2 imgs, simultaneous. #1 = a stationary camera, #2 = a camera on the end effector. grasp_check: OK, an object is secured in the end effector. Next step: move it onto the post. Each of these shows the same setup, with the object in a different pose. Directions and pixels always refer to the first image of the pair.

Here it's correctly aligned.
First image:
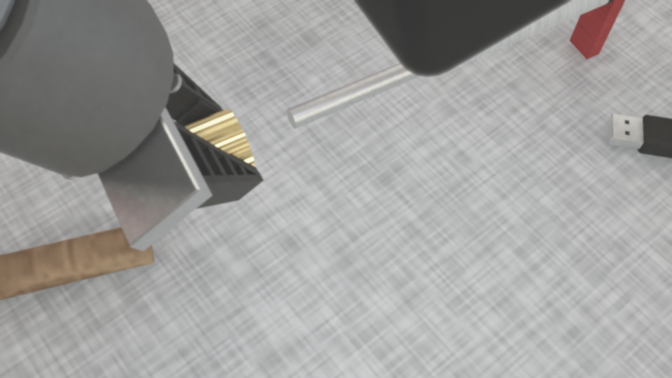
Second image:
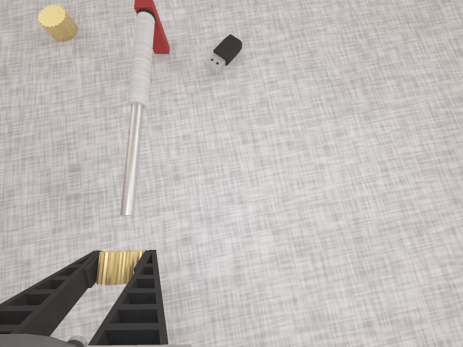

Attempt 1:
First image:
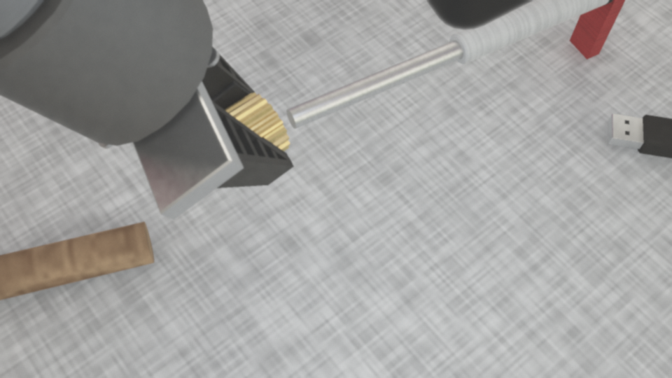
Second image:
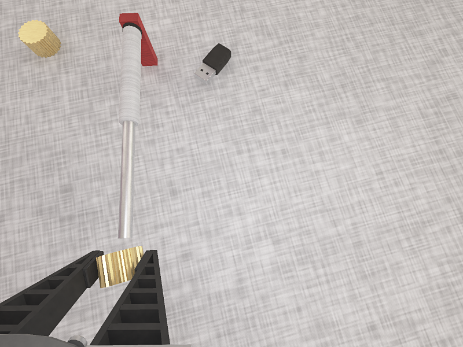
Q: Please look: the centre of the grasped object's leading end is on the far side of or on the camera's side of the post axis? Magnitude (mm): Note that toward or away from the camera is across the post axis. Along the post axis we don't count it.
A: Far side, 1.4 mm
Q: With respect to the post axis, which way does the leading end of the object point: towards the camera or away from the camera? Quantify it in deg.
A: Away, 6°
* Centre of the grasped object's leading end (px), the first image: [269, 121]
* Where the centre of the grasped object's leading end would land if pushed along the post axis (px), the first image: [287, 113]
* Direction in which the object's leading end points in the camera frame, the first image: [0.77, -0.54, 0.34]
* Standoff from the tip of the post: 6.8 mm

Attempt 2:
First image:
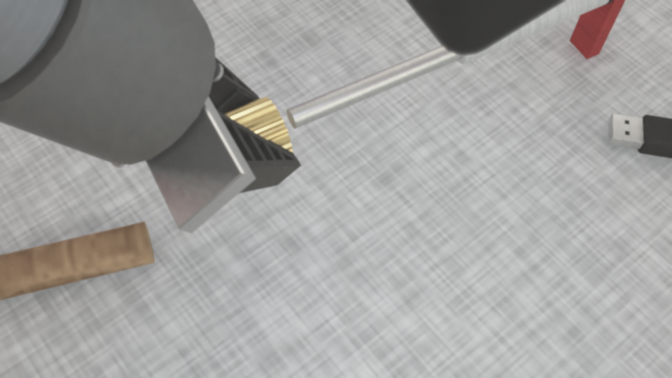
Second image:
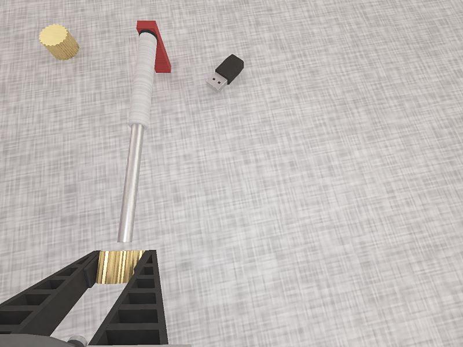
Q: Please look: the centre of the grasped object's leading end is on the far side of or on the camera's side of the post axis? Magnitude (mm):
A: Far side, 4.1 mm
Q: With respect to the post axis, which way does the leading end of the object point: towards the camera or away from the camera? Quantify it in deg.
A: 0°
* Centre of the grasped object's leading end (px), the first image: [278, 127]
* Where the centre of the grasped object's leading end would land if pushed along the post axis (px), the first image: [289, 122]
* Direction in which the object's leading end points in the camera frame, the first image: [0.88, -0.41, 0.26]
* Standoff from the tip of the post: 4.3 mm
